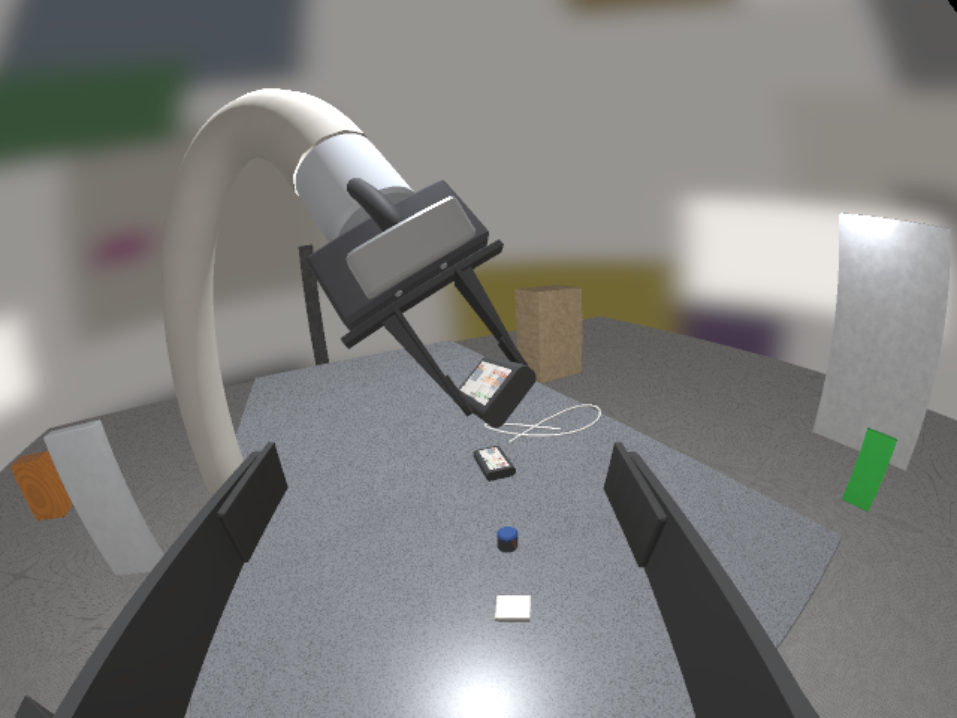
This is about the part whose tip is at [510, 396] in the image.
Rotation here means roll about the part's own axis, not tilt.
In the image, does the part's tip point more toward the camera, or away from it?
toward
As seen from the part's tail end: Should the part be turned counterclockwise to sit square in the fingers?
yes
